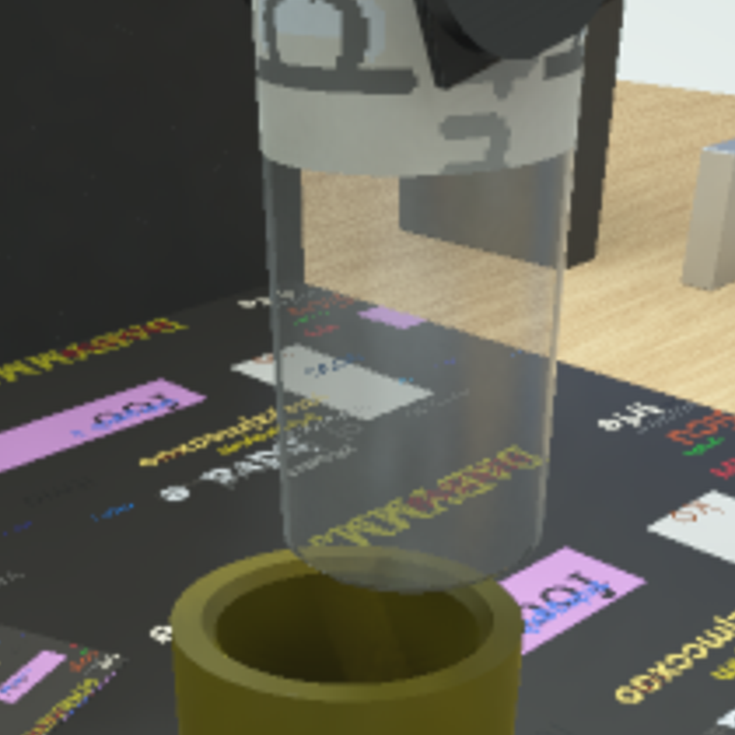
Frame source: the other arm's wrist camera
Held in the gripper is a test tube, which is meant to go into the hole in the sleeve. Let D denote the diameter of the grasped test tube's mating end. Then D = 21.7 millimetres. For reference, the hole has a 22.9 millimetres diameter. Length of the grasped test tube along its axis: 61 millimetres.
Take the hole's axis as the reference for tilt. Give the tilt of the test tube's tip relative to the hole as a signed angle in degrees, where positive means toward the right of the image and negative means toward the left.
+1.6°
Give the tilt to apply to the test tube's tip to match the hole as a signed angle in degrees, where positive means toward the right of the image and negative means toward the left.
-1.6°
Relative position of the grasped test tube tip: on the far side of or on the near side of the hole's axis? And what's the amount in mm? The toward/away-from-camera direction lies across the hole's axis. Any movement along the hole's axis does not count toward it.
far side, 2.8 mm
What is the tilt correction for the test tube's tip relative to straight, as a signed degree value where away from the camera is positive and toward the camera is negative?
-4.1°
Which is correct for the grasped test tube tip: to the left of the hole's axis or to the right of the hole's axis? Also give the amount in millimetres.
right, 5.4 mm
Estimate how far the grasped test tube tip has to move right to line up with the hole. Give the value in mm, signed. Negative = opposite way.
-5.4
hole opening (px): [346, 614]
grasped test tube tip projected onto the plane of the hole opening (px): [409, 601]
